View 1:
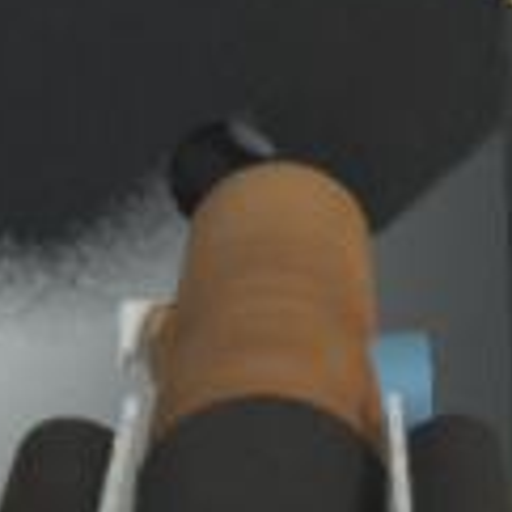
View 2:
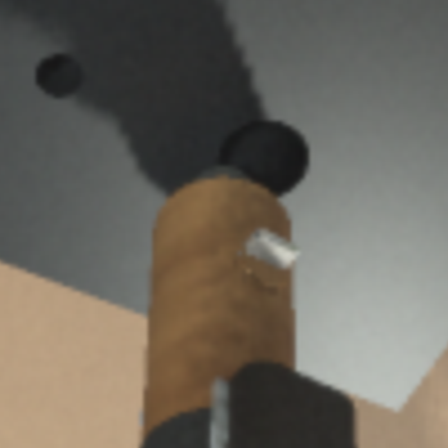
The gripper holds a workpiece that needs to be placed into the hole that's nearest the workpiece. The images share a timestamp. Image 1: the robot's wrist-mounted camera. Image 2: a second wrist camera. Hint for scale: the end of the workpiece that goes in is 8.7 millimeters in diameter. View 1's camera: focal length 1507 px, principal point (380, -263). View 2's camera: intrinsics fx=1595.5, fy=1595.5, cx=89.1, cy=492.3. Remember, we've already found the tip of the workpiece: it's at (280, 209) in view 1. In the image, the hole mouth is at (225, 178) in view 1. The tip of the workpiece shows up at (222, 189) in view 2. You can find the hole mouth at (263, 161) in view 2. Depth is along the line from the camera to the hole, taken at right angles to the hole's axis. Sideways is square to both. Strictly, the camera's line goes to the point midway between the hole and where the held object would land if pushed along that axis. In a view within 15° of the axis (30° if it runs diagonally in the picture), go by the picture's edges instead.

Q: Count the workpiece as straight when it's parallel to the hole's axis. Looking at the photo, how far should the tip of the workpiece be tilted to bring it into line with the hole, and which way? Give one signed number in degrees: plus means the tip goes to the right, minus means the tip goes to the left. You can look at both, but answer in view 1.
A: 7°

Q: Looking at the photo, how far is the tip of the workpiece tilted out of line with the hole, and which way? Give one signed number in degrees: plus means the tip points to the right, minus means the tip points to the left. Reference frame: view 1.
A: -7°
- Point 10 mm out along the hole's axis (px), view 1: (199, 233)
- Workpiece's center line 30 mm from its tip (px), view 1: (267, 426)
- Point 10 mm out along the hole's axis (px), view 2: (272, 214)
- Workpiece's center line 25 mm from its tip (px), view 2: (220, 356)
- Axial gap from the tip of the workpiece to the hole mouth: 0.0 cm
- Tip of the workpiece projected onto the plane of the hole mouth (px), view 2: (222, 187)
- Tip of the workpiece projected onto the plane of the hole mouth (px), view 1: (281, 207)
